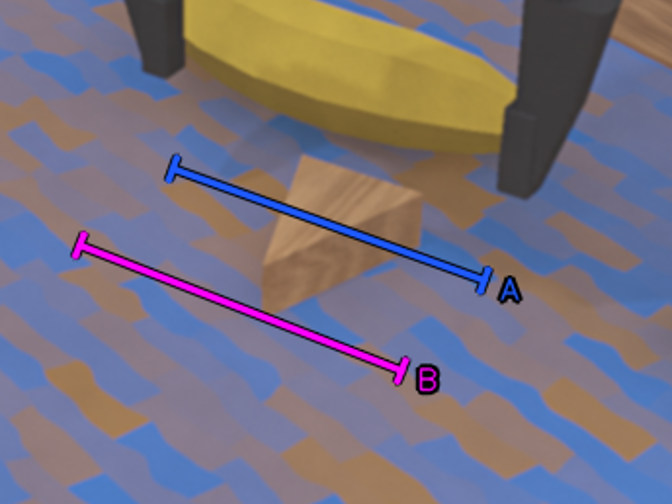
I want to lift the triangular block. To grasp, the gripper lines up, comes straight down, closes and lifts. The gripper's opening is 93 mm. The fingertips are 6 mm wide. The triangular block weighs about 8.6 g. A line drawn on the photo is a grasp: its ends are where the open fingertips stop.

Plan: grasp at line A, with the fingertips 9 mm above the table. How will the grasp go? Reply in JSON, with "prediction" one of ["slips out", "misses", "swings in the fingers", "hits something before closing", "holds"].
{"prediction": "holds"}
